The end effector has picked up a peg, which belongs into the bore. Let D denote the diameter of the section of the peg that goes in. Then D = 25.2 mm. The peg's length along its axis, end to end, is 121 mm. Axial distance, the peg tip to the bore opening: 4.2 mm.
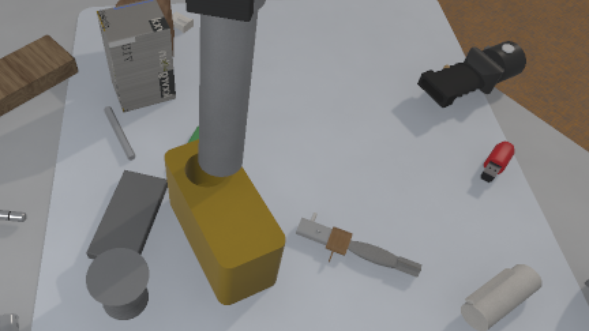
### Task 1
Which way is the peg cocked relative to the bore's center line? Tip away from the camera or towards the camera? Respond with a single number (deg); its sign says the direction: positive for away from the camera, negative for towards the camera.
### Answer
-7

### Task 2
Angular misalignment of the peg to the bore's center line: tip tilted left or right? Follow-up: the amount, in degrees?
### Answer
left, 2 degrees

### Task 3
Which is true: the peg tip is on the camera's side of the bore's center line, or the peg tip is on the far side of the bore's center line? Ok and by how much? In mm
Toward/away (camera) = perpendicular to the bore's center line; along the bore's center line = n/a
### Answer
far side, 2.6 mm

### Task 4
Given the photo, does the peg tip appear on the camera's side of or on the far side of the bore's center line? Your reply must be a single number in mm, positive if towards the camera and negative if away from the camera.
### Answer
-2.6

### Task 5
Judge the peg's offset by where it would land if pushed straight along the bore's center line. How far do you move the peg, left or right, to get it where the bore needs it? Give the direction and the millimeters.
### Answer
7.7 mm left

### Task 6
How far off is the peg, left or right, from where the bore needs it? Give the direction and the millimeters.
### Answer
7.7 mm right

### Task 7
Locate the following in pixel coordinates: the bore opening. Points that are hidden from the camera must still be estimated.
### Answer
(207, 168)

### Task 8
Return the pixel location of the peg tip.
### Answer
(220, 160)

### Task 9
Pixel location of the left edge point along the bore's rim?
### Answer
(184, 168)

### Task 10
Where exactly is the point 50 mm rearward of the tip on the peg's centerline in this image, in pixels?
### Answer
(224, 89)

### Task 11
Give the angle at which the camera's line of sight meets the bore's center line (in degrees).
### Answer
37 degrees

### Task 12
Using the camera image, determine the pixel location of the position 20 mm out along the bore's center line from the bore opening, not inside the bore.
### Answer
(206, 146)

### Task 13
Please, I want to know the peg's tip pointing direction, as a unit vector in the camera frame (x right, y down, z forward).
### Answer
[-0.02, 0.67, 0.74]

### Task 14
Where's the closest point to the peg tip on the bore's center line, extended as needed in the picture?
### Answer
(206, 164)

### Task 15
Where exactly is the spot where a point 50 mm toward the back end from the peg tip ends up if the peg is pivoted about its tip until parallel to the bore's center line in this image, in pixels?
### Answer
(221, 98)

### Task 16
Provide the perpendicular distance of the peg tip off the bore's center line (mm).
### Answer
8.2 mm
